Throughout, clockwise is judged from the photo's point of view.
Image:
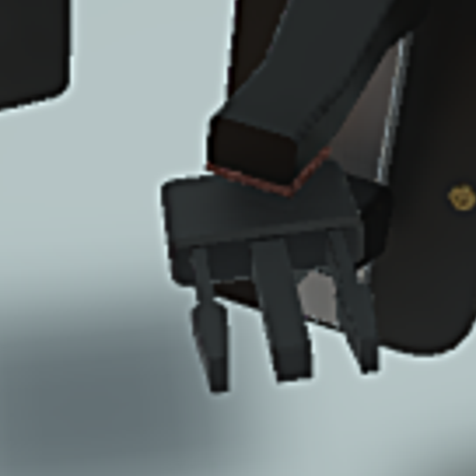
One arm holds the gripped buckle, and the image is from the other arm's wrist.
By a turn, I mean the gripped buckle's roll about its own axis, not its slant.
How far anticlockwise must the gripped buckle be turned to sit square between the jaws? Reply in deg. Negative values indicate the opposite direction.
-10
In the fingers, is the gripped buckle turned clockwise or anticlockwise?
anticlockwise
